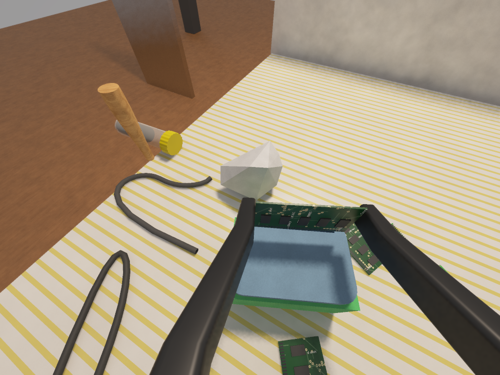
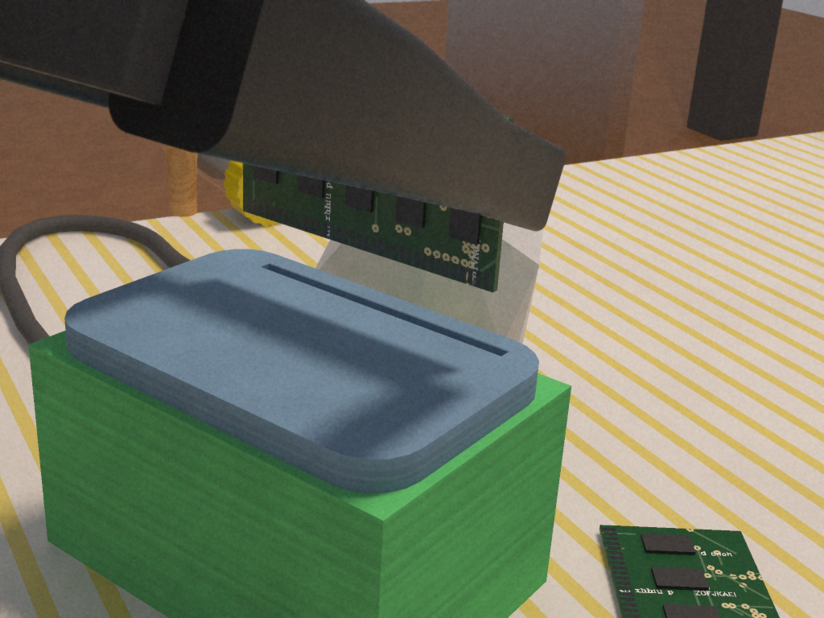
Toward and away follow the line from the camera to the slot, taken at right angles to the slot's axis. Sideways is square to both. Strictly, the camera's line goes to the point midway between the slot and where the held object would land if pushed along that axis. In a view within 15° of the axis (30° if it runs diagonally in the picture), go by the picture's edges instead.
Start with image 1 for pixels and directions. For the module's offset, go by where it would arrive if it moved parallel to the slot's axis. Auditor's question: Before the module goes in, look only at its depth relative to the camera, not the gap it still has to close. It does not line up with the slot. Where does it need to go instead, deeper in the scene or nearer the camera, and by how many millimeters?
Deeper in the scene, 6.5 mm
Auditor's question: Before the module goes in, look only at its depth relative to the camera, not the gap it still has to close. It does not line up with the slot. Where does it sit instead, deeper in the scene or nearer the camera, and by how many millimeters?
Nearer the camera, 6.5 mm
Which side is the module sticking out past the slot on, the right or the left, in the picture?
right
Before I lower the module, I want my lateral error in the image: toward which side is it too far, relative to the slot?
The right.
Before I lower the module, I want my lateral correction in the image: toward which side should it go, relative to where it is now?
The left.
